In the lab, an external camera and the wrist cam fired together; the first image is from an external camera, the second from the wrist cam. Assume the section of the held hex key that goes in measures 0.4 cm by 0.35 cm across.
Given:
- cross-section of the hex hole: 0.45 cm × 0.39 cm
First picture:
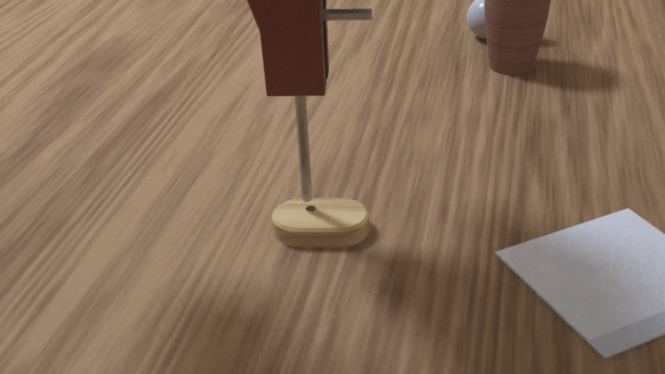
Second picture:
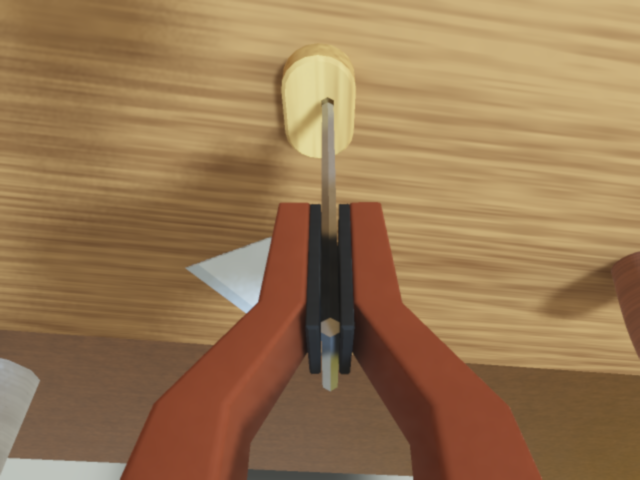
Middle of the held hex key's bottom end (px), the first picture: (307, 199)
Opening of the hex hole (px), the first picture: (310, 208)
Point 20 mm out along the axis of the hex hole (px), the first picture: (307, 163)
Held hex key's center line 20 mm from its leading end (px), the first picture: (304, 153)
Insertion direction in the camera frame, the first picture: [0.04, 0.84, 0.54]
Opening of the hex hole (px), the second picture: (327, 103)
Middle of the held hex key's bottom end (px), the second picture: (327, 107)
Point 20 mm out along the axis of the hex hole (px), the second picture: (327, 145)
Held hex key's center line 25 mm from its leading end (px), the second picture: (328, 164)
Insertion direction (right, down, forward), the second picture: [0.01, -0.78, 0.63]
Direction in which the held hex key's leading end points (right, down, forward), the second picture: [0.00, -0.78, 0.63]
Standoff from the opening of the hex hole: 4.0 mm
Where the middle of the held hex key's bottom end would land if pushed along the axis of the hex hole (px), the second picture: (327, 100)
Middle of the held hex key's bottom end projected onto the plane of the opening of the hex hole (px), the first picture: (307, 208)
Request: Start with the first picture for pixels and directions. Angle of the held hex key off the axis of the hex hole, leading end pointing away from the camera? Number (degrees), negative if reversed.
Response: -0.5
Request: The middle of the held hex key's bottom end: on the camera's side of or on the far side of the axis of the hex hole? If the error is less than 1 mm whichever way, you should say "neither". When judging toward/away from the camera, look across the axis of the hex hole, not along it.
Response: neither
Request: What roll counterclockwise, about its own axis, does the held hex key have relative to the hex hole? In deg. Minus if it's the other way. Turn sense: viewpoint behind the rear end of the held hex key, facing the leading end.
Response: 0.0
